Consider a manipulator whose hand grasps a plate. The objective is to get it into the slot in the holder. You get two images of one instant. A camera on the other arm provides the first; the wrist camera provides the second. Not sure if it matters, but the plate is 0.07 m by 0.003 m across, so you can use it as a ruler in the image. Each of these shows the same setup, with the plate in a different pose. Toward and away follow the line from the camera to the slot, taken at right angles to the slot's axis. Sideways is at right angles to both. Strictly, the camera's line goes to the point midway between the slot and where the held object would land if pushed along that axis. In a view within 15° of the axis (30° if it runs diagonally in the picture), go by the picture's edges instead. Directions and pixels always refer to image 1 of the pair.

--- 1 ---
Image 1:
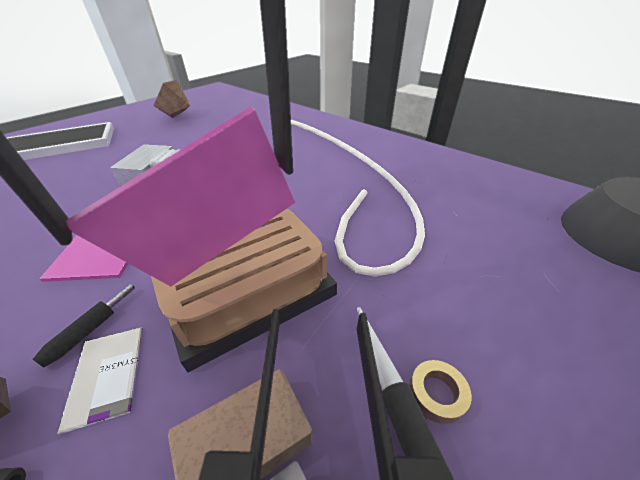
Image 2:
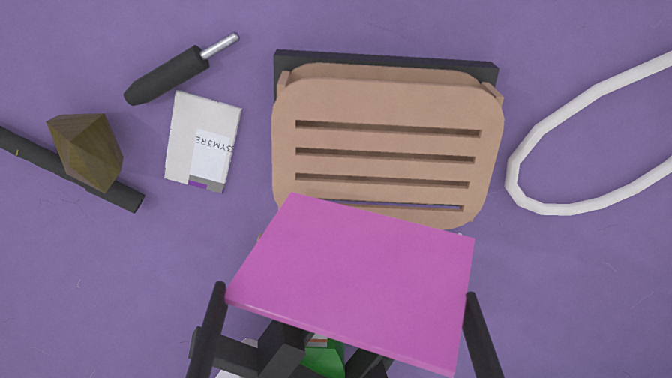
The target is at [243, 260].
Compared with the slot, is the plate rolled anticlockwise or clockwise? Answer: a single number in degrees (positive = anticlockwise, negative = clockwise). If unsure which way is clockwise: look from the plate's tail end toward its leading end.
0

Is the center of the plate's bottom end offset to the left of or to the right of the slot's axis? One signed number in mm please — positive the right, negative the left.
-1.9

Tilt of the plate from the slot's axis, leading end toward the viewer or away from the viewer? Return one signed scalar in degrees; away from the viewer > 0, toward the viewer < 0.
14

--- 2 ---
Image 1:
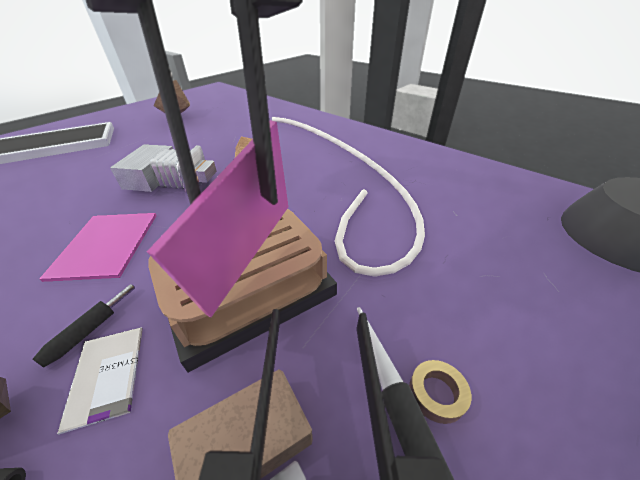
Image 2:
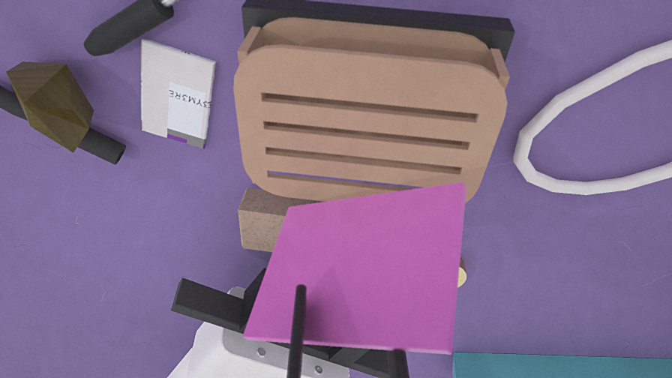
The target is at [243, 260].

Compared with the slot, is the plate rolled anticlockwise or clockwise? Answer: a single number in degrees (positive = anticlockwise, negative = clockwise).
32

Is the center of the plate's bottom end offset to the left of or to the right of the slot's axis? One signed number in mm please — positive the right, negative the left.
5.0

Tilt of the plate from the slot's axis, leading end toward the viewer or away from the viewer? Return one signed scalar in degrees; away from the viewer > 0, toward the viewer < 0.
14

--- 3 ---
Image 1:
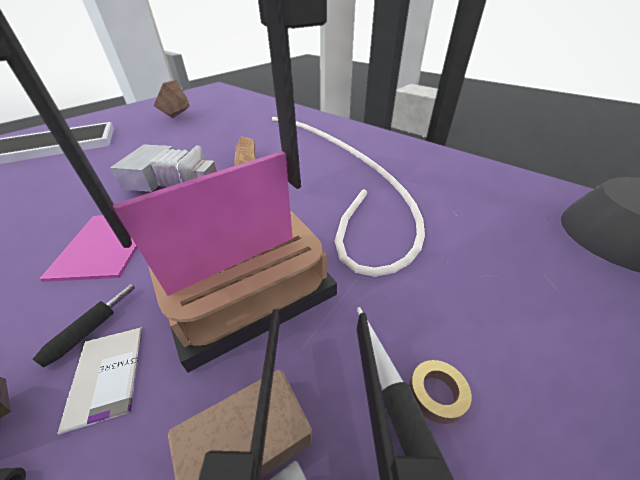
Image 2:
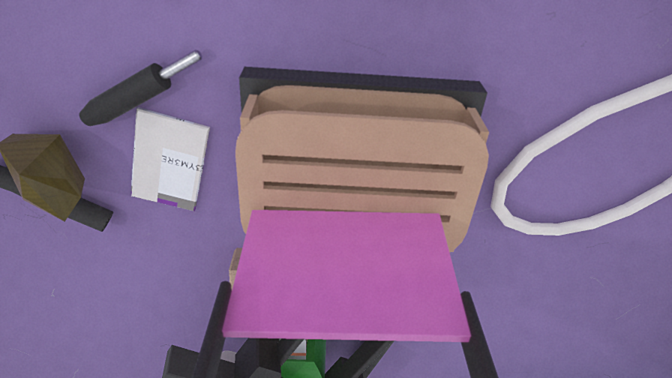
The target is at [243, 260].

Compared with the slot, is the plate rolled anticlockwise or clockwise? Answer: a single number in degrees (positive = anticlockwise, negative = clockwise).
3

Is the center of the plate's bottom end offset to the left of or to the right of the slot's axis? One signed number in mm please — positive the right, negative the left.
-4.5

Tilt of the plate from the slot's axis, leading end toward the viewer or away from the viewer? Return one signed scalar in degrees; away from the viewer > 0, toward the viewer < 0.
3

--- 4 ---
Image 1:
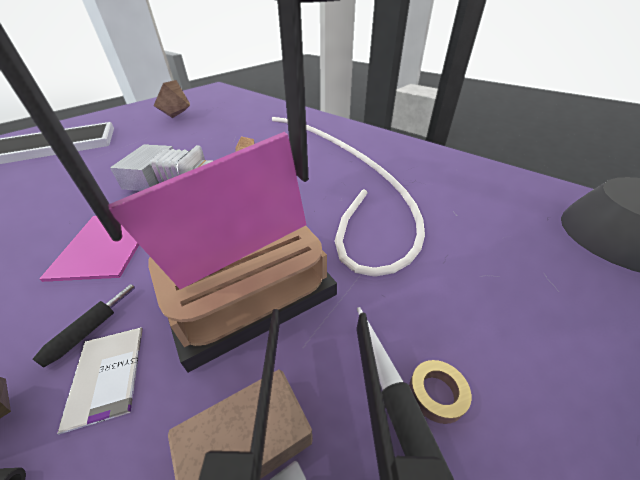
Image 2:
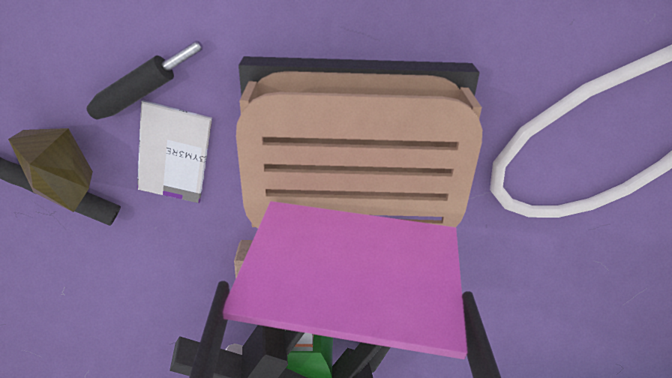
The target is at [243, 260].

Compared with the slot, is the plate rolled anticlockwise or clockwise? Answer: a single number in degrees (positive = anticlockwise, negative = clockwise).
-2

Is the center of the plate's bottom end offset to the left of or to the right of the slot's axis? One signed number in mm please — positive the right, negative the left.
2.3

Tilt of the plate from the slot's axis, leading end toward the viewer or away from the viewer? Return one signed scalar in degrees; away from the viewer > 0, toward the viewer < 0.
5

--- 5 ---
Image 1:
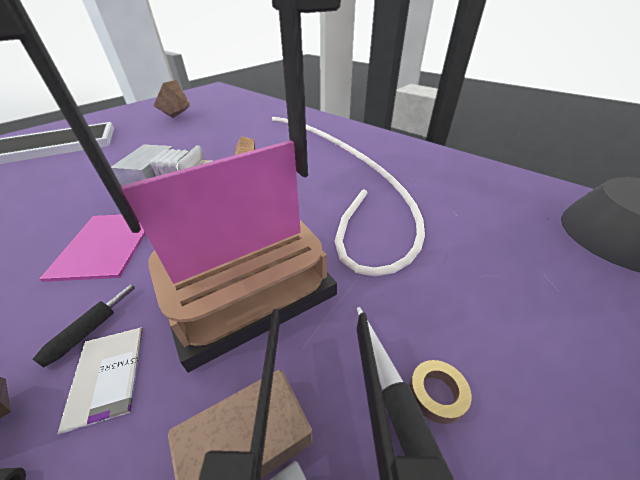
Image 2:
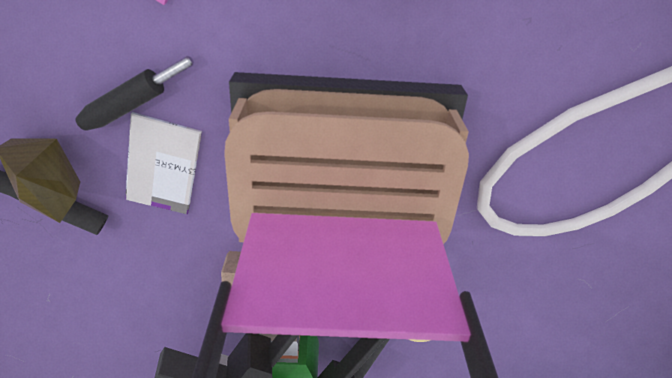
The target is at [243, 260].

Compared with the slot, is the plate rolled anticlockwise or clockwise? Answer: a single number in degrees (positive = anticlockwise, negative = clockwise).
0

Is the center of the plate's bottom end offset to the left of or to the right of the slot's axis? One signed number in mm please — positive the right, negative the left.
0.0

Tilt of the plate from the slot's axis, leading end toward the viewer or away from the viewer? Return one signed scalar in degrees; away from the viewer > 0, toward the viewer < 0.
0
